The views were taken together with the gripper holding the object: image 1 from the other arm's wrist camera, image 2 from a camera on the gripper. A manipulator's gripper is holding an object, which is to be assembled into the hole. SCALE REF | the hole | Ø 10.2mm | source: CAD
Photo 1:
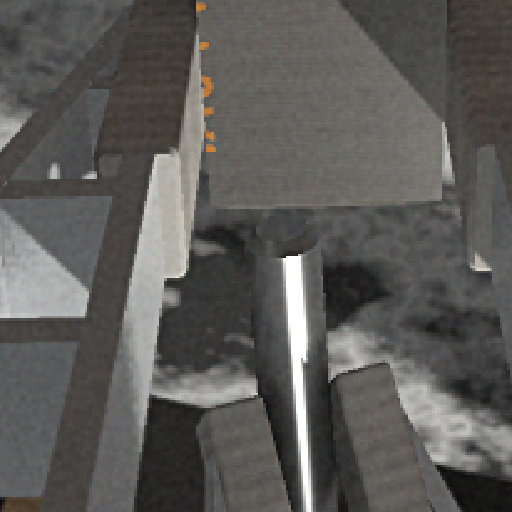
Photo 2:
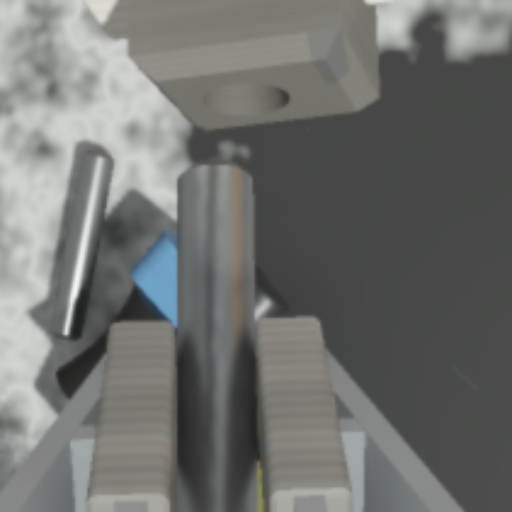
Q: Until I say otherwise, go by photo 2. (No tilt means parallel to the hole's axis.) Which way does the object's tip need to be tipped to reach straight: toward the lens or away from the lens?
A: Toward the lens, by 8.4°.

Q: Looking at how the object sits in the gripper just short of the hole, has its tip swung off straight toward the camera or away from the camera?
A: Its tip has swung 8.4° away from the camera.

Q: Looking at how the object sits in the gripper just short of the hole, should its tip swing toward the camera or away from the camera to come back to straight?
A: Its tip should swing 8.4° toward the camera.

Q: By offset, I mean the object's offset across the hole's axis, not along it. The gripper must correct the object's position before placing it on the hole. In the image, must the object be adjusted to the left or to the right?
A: To the right
